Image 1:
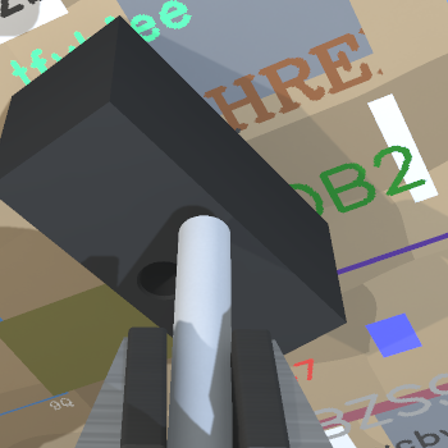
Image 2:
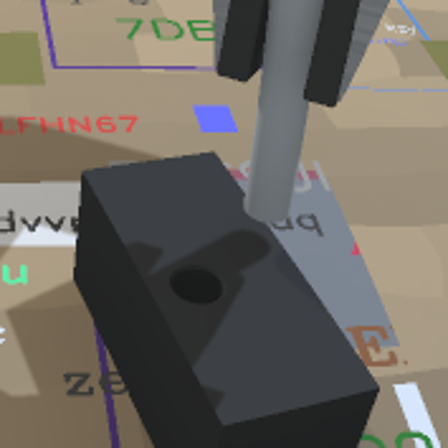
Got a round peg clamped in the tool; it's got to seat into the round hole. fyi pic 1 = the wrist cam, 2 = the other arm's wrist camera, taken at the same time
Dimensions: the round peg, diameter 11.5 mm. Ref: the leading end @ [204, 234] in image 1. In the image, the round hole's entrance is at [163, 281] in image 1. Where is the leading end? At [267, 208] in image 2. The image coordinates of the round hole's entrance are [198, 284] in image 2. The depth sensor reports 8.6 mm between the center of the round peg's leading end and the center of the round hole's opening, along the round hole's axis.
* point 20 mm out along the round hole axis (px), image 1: [162, 345]
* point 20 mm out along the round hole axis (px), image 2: [210, 214]
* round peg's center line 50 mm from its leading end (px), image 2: [294, 20]
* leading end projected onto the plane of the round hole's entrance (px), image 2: [261, 236]
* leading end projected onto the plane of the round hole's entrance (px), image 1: [203, 208]

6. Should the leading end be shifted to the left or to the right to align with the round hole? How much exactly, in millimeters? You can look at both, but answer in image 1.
left, 9.5 mm

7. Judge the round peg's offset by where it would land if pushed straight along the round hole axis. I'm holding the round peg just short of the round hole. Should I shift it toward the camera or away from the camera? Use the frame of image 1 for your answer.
I should shift it away from the camera.

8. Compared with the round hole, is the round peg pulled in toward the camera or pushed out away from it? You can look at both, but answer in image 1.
Pulled in

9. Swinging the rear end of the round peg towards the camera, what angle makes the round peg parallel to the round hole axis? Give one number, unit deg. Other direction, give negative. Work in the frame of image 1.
1

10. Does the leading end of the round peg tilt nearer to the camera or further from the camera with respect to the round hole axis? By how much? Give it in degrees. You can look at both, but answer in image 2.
further, 1°

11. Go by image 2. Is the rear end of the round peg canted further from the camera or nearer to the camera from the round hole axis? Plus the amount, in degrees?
nearer, 1°
